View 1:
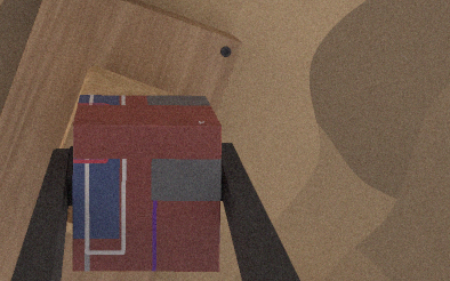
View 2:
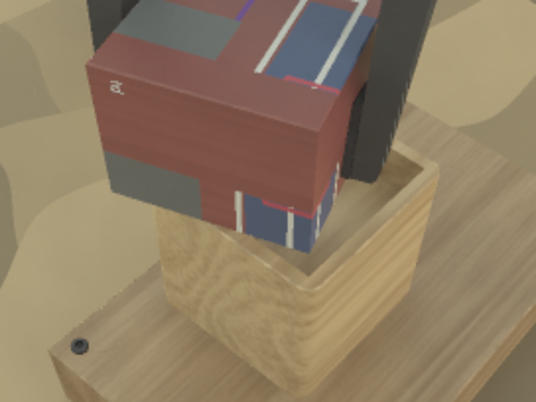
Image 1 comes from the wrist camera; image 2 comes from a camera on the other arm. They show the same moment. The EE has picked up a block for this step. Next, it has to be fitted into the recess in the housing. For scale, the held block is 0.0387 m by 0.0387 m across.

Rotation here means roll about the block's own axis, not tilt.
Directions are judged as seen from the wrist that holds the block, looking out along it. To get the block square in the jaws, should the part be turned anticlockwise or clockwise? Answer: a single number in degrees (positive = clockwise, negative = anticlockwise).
-2
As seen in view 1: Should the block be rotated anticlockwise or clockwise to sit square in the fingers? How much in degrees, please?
Anticlockwise, 2°
